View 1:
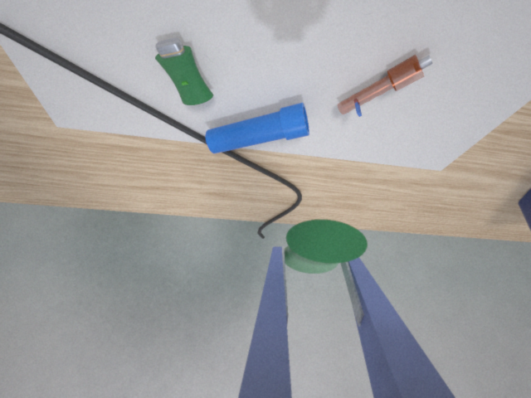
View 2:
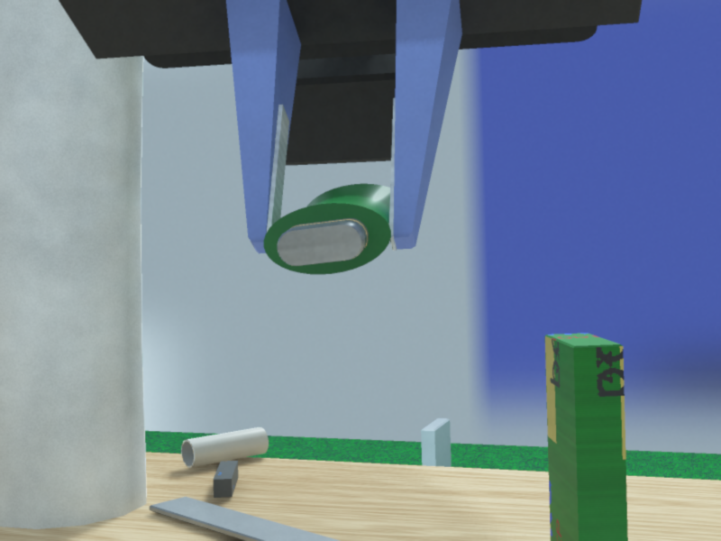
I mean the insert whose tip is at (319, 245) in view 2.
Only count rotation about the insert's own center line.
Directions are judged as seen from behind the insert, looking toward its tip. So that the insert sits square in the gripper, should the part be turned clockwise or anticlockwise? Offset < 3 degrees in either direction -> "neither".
anticlockwise
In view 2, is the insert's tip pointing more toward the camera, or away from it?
toward
